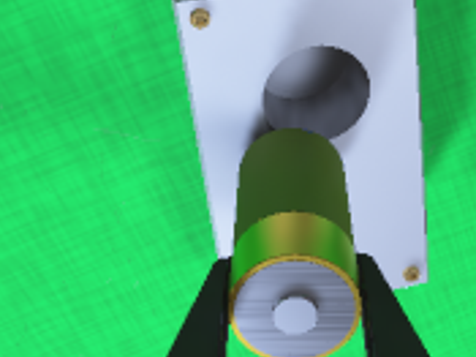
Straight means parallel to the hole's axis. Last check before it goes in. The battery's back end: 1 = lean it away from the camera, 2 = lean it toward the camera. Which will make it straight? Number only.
1

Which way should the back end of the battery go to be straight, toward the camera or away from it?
Away from the camera, by 6°.

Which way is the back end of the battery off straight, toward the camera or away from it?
Toward the camera, by 6°.

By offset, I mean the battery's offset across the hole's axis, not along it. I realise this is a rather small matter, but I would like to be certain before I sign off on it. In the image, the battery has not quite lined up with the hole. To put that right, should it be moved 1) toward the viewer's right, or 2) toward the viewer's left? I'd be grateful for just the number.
1

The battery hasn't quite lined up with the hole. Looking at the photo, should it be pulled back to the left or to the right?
It should be pulled back to the right.

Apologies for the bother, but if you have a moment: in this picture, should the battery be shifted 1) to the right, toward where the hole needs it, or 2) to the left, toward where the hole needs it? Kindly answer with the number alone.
1

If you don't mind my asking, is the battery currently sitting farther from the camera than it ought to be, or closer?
farther

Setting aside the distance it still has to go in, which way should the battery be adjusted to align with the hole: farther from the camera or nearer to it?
Nearer

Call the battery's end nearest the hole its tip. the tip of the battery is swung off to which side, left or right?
right
